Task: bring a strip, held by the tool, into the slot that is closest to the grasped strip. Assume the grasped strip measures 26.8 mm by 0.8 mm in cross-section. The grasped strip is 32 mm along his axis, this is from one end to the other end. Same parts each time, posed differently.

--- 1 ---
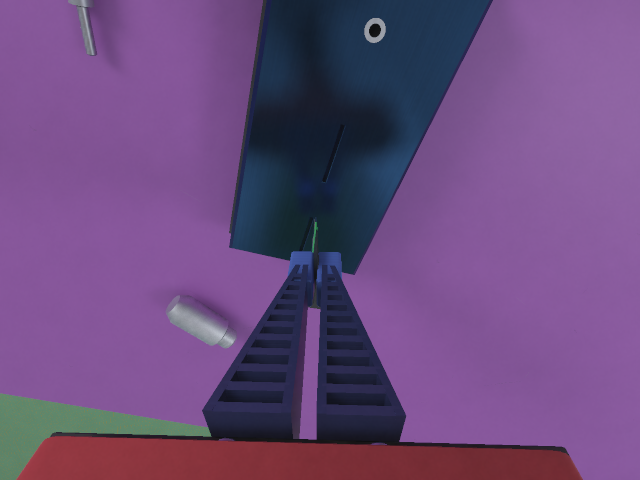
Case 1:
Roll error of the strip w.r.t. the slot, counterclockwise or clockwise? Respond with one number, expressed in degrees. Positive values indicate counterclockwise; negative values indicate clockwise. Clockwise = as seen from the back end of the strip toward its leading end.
11

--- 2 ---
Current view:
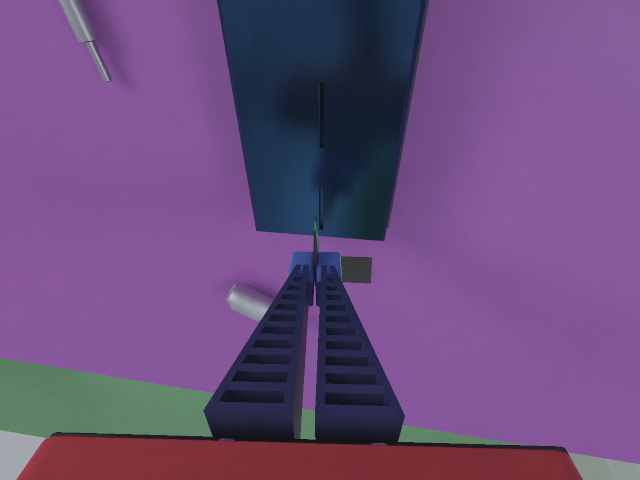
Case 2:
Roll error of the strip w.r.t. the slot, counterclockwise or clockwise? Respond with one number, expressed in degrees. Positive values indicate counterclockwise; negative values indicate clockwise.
4

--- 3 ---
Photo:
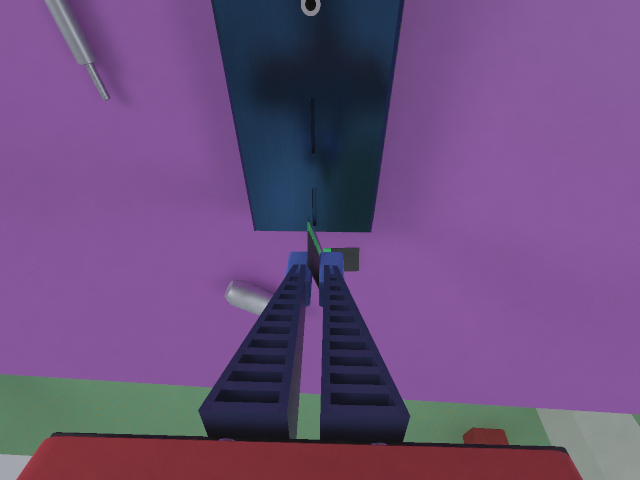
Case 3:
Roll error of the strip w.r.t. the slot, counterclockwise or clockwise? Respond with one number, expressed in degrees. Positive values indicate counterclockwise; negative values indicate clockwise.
16

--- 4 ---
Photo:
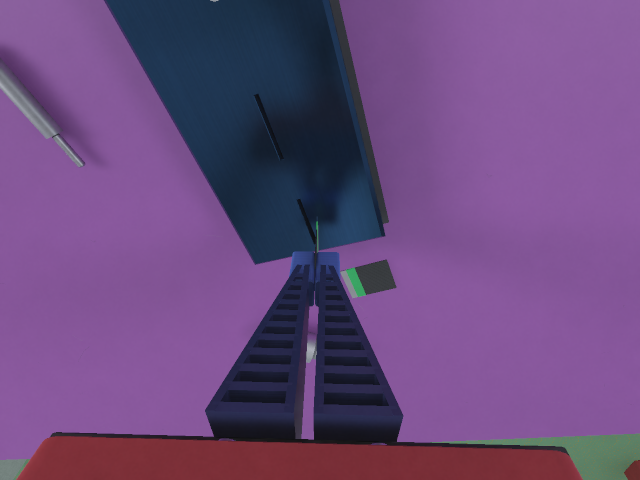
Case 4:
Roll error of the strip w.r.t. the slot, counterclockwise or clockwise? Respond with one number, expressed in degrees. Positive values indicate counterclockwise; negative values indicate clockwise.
-18

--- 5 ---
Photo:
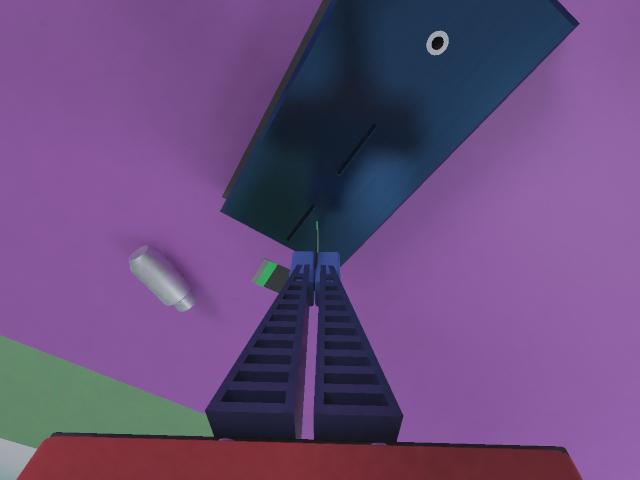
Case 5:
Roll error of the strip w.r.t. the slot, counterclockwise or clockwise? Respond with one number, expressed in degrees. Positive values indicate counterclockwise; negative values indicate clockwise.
32

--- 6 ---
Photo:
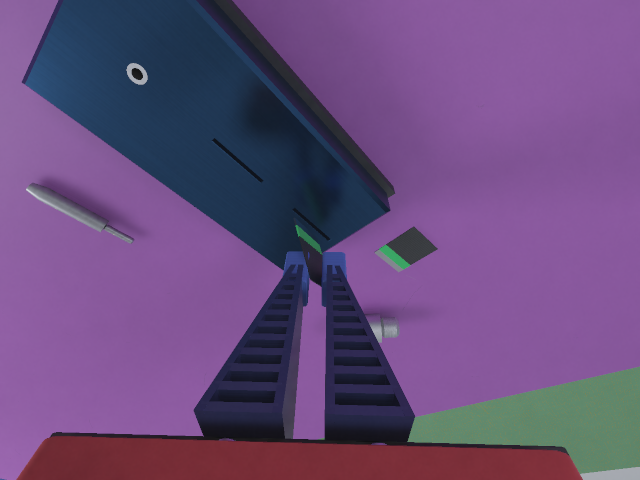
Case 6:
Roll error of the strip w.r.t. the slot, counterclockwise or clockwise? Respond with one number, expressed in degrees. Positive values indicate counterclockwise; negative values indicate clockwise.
-16

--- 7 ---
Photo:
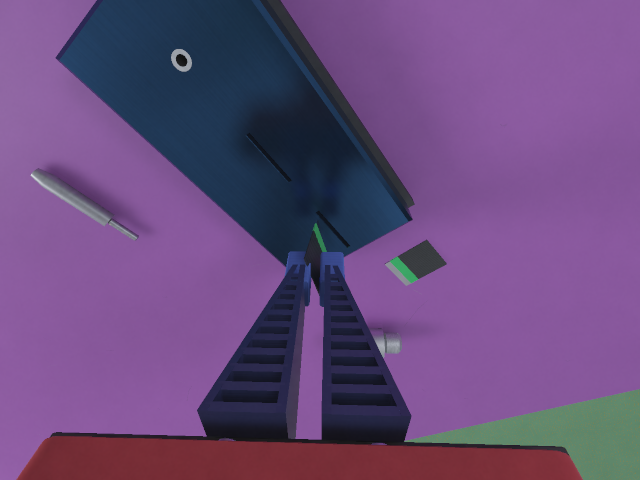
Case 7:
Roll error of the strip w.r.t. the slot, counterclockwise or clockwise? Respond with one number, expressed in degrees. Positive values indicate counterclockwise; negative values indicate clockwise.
-19

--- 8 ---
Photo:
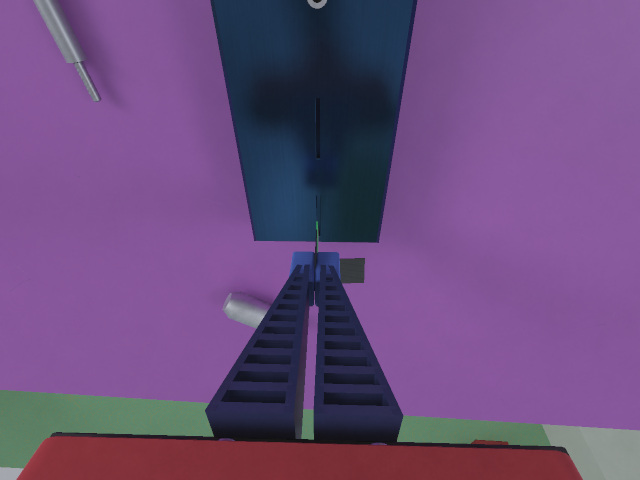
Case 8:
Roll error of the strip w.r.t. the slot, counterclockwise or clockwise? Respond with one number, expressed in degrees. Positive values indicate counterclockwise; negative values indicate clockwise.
0
